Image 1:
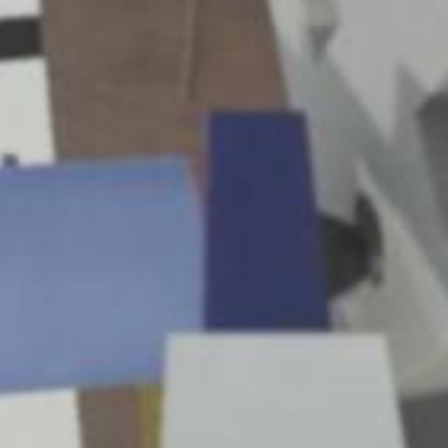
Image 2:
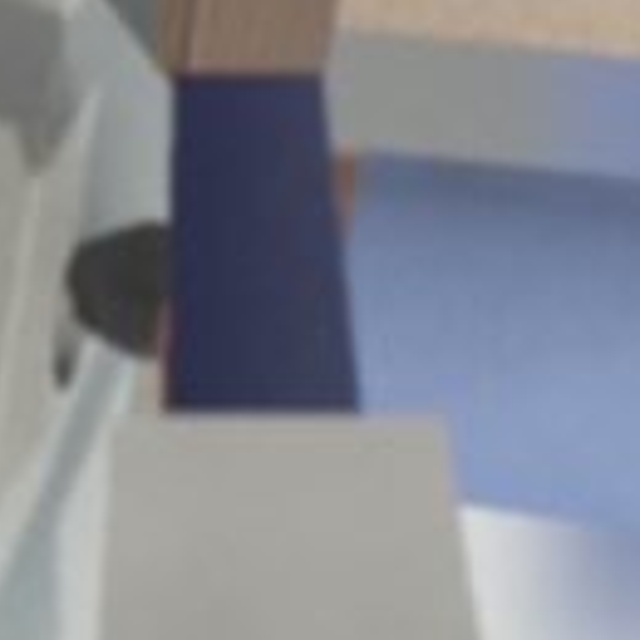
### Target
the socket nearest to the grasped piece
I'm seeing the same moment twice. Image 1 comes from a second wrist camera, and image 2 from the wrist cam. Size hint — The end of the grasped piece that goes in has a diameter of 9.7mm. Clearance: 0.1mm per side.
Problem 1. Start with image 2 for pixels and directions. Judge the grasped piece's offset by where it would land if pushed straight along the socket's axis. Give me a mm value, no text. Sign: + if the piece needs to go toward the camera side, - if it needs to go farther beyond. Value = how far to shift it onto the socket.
-0.7
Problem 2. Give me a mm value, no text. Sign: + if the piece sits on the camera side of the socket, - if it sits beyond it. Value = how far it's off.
0.7
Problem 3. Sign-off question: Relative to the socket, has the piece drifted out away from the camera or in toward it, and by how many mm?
In toward the camera, 0.7 mm
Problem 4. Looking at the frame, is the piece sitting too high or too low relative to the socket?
Too high
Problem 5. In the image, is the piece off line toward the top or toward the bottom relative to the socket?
Toward the top
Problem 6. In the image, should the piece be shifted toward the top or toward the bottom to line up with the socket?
Toward the bottom
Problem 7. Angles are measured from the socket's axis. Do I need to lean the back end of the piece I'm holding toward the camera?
Yes.
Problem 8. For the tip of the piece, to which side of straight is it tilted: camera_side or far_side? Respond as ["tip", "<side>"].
["tip", "camera_side"]
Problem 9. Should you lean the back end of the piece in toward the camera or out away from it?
toward
